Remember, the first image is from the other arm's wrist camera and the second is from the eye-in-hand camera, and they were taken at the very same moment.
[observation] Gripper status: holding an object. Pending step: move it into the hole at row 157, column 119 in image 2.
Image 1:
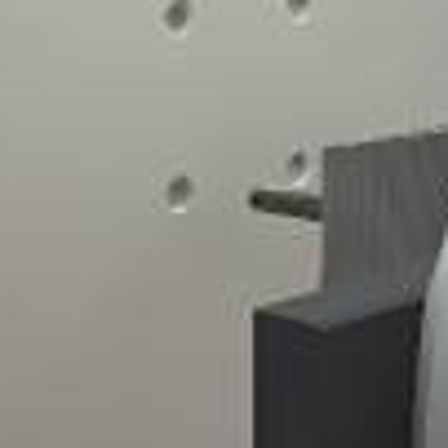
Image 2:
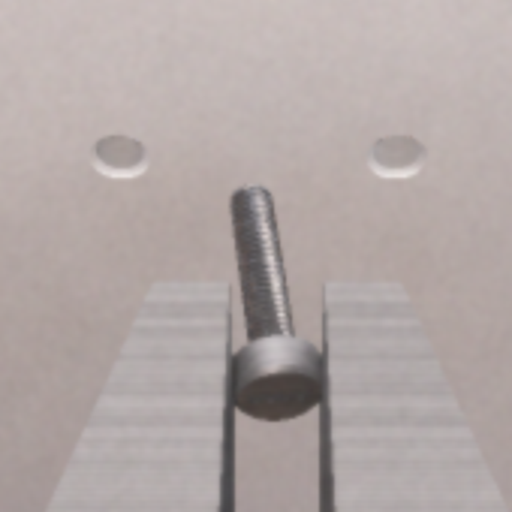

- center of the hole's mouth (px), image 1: (180, 194)
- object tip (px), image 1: (255, 197)
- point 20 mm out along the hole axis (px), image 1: (319, 225)
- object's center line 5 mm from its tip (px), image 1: (292, 203)
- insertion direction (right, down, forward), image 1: [-0.78, -0.19, 0.59]
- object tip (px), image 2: (250, 198)
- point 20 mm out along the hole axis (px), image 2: (96, 397)
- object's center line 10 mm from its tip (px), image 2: (267, 313)
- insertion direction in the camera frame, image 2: [0.00, -0.76, 0.65]
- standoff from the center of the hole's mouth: 3 mm
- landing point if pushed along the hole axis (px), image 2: (251, 170)
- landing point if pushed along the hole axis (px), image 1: (238, 193)
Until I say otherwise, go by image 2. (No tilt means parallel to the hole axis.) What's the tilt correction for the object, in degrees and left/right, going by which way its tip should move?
7° right
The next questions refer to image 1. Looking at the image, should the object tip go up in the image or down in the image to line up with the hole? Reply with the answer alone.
down
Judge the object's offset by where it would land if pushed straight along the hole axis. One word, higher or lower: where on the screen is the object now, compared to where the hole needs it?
higher
